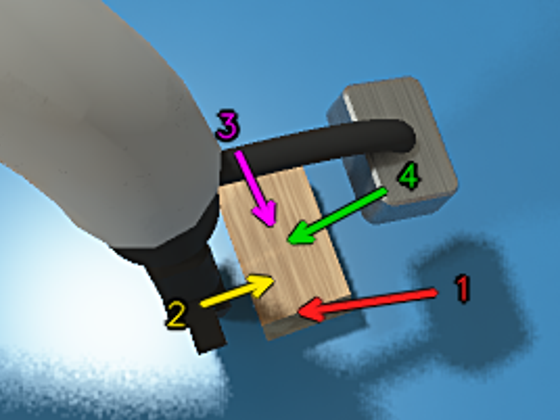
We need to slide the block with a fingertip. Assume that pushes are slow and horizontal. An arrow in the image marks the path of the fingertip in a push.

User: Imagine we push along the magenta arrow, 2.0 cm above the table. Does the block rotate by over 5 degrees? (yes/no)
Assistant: no
